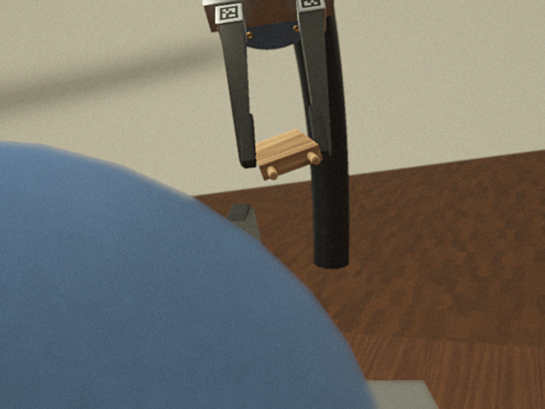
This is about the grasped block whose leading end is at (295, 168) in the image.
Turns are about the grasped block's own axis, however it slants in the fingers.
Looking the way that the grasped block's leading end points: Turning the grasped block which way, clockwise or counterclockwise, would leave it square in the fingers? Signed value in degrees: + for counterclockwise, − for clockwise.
11.5

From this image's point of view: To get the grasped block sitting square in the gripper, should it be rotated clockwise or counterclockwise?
clockwise

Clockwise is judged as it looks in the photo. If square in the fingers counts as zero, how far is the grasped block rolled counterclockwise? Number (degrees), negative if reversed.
11.5
